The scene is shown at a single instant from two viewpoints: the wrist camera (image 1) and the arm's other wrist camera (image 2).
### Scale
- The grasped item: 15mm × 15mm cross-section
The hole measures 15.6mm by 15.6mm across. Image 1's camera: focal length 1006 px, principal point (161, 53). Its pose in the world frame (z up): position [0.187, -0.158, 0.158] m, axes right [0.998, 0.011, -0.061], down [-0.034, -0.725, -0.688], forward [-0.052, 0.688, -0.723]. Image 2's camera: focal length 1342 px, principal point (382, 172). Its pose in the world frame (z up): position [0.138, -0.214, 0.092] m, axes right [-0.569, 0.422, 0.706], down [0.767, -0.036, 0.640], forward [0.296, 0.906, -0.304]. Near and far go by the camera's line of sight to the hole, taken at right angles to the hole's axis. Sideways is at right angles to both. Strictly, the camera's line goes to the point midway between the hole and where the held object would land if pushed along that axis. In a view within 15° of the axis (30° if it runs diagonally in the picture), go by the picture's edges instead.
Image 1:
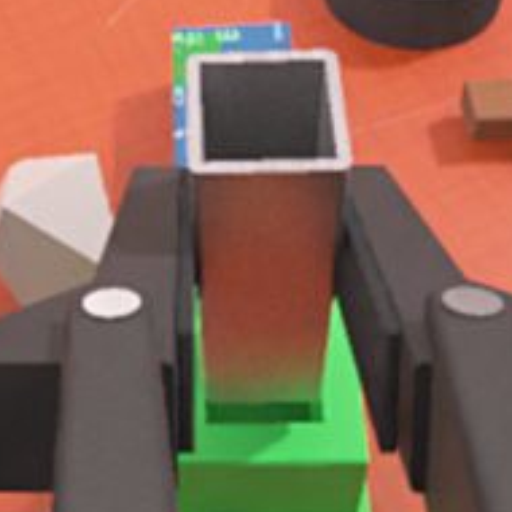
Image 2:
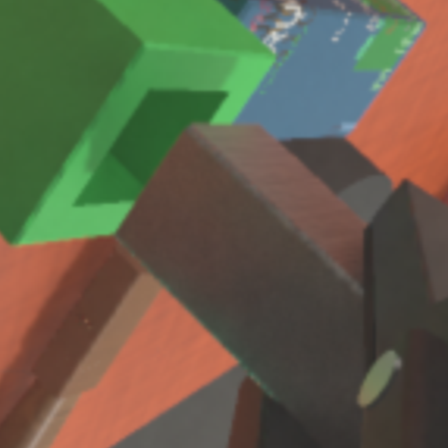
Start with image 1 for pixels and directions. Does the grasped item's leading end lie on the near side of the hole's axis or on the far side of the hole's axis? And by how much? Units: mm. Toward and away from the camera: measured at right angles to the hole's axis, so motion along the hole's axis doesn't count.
far side, 0.1 mm
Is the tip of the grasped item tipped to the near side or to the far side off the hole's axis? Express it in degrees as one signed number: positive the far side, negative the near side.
0
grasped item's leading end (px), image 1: (260, 347)
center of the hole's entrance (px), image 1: (261, 367)
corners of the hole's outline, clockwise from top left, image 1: (202, 316), (313, 314), (324, 423), (204, 424)
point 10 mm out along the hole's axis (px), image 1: (262, 331)
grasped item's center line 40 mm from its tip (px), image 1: (264, 162)
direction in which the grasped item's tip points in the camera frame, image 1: [0.06, 0.69, 0.73]
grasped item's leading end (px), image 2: (189, 179)
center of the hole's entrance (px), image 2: (153, 147)
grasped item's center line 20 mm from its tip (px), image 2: (320, 307)
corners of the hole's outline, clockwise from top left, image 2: (149, 88), (231, 91), (157, 199), (70, 207)
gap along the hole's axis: 5.5 mm
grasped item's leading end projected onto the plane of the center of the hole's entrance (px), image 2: (155, 146)
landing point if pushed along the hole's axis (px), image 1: (260, 366)
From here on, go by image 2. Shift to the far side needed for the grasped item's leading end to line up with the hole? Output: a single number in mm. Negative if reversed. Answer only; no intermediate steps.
-0.1
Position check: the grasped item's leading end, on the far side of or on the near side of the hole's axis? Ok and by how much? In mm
far side, 0.1 mm
